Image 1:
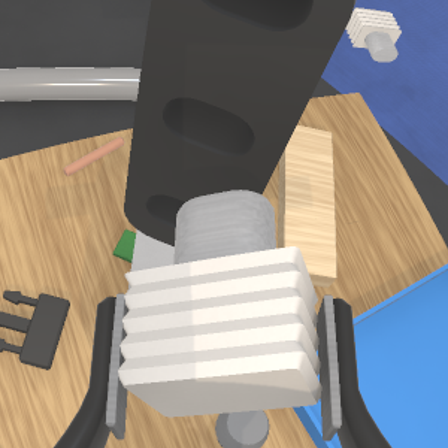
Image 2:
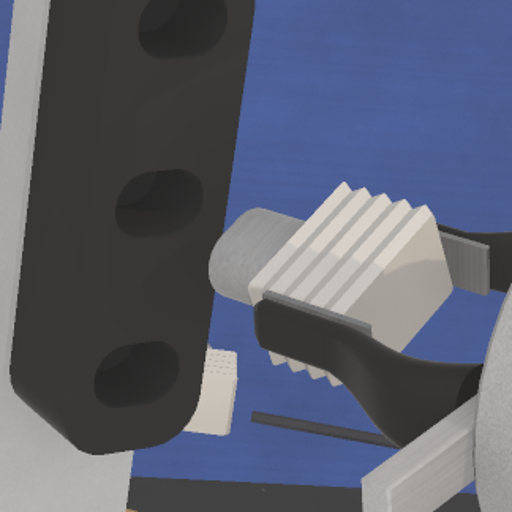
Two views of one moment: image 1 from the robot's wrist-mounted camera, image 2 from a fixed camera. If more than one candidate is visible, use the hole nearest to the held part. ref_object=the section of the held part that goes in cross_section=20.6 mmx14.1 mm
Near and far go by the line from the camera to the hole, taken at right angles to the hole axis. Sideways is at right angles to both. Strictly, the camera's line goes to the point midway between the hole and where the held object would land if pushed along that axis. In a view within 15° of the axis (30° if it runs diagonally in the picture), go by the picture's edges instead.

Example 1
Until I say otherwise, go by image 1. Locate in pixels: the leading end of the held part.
[225, 212]

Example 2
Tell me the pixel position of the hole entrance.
[208, 127]

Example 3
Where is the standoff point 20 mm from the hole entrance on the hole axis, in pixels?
[175, 198]

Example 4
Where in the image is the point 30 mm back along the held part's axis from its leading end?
[224, 345]

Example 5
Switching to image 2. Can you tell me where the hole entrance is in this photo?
[159, 204]

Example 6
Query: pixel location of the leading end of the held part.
[239, 250]

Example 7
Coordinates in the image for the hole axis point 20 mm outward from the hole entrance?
[212, 239]

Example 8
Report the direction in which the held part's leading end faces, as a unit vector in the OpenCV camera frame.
[-0.73, -0.24, 0.64]

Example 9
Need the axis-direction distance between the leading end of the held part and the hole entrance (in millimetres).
15.4 mm

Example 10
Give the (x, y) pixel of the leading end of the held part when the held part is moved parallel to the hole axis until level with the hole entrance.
[198, 223]

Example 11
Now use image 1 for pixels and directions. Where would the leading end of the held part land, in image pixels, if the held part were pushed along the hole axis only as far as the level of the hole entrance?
[246, 158]

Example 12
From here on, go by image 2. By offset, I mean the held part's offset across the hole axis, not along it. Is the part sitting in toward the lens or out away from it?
out

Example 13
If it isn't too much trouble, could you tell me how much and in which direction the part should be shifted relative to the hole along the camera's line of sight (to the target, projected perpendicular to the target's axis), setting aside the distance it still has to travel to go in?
11.4 mm toward the camera

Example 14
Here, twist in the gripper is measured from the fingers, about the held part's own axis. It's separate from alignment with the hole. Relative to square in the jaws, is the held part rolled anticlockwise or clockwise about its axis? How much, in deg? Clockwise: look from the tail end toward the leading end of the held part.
anticlockwise, 17°

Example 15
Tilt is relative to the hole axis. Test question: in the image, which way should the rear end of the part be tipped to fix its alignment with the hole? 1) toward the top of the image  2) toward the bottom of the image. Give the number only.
2

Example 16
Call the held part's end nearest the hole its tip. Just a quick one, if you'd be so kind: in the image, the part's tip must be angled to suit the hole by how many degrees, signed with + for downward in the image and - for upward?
-13°

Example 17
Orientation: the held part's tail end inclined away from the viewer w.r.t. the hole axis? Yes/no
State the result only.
yes

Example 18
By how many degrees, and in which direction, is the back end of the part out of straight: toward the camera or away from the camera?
12°, away from the camera

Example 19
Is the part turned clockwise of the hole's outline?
No.

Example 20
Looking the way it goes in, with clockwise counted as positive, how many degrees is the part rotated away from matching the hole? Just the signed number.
-30
